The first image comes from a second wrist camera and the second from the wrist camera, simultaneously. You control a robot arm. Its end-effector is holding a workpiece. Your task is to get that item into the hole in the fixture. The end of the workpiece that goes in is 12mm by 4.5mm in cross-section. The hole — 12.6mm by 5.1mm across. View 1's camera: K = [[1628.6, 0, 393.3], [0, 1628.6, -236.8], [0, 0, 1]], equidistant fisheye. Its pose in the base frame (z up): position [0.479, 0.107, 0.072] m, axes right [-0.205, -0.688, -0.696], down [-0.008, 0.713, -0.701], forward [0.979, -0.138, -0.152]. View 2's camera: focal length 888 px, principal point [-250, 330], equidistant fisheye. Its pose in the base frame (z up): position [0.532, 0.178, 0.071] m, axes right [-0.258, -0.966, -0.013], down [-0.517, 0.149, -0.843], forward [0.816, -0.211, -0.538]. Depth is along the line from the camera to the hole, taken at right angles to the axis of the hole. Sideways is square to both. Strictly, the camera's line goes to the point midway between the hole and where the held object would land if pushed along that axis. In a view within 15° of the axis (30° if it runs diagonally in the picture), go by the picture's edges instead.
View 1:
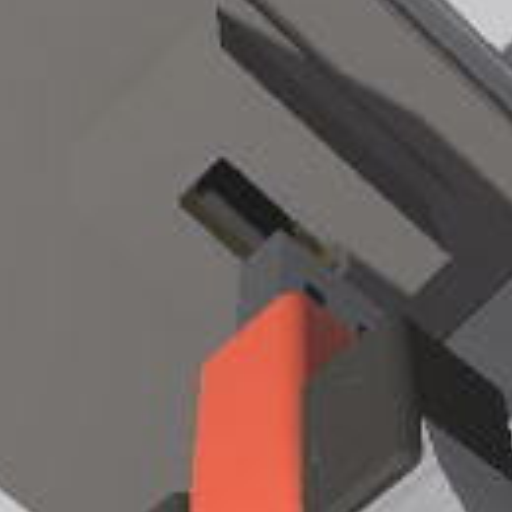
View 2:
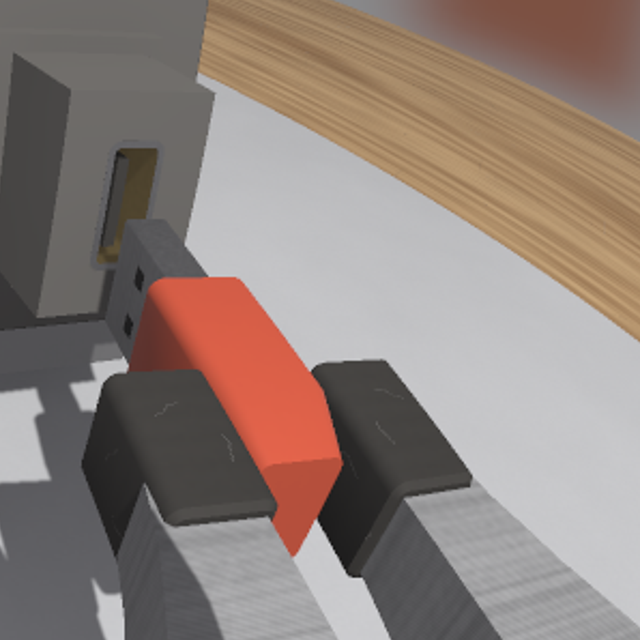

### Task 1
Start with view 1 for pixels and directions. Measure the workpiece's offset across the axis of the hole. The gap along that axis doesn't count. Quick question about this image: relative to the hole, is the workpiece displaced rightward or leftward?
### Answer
It's displaced rightward.
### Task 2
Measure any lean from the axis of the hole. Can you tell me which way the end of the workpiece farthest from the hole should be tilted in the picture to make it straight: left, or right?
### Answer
Right
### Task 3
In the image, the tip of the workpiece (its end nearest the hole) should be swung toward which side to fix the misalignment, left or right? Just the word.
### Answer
left
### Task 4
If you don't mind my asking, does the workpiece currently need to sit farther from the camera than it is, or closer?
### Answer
closer
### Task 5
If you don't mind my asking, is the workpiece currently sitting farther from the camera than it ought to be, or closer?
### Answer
farther
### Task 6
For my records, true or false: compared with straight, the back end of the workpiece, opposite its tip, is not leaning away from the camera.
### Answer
False
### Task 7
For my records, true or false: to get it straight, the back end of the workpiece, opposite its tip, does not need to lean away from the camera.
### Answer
True
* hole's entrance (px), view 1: [259, 232]
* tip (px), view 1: [318, 293]
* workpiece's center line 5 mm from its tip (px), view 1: [319, 329]
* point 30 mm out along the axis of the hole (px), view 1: [287, 418]
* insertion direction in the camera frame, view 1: [-0.13, -0.09, 0.99]
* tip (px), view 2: [134, 271]
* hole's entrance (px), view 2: [127, 206]
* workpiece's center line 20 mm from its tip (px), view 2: [213, 398]
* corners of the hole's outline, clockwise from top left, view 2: [116, 148], [159, 147], [136, 261], [95, 264]
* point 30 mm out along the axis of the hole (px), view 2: [311, 378]
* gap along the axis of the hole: 3 mm
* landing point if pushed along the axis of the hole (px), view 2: [119, 256]
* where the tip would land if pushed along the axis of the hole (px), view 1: [315, 277]
